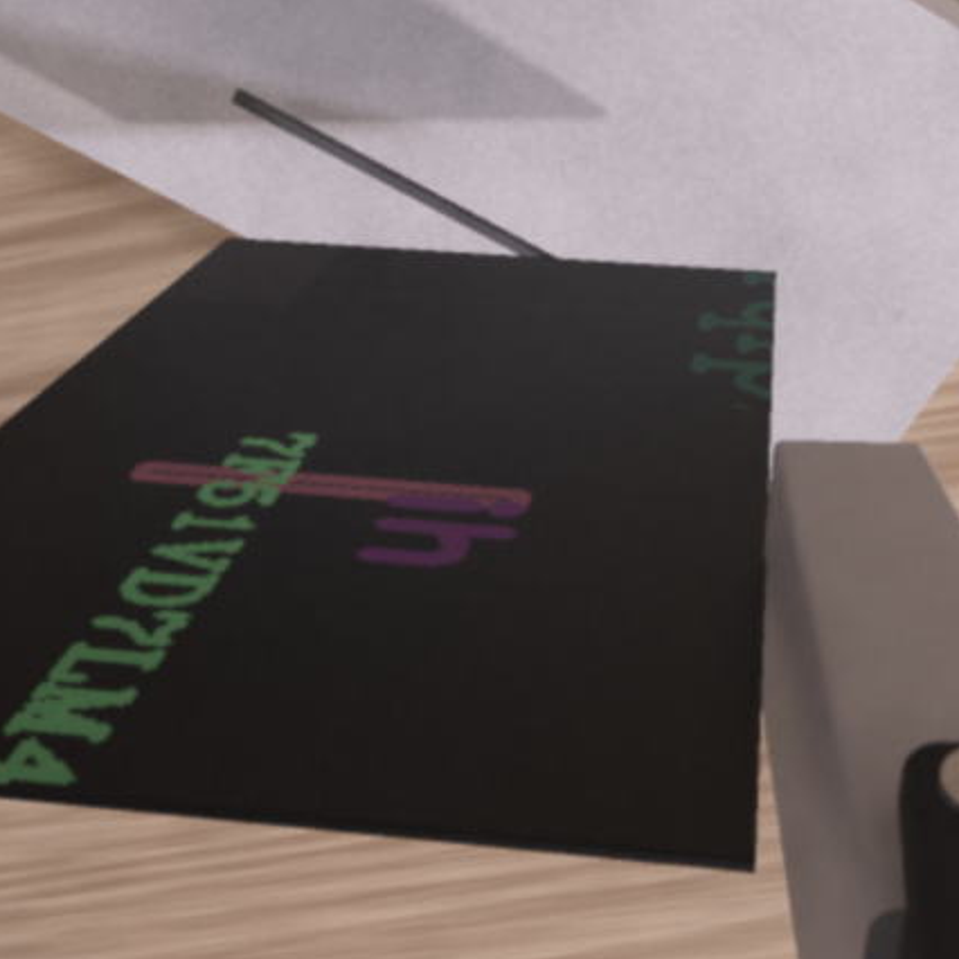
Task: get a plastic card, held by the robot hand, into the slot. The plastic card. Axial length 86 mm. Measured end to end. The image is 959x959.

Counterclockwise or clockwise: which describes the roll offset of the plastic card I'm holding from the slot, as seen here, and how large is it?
Counterclockwise, 27°.

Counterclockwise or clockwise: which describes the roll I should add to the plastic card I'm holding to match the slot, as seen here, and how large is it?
Clockwise, 27°.

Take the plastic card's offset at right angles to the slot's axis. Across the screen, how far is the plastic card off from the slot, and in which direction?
4.1 mm to the right

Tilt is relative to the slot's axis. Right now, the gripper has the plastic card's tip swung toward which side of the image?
Right

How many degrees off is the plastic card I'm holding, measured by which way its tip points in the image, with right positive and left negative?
5°

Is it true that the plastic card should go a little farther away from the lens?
Yes

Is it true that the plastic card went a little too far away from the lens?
No

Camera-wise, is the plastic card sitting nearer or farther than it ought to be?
nearer
